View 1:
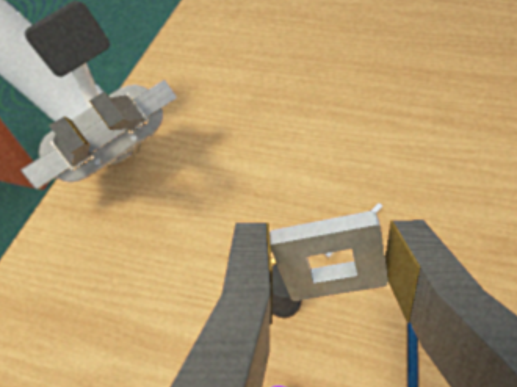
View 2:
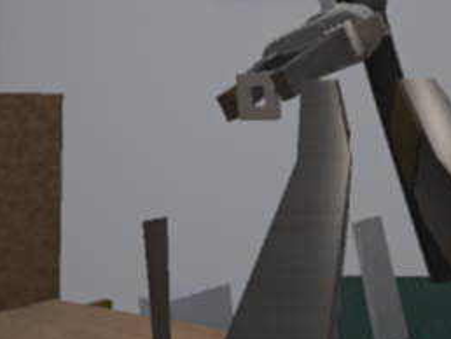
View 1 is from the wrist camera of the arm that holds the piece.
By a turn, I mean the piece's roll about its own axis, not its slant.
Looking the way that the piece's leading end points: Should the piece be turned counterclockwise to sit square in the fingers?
No
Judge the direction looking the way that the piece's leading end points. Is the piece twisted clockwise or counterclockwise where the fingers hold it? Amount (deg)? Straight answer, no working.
Counterclockwise, 15°
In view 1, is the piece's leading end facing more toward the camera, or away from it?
Away
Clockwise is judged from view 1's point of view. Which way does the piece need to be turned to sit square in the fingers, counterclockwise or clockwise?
Clockwise
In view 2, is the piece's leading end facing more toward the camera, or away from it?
Toward
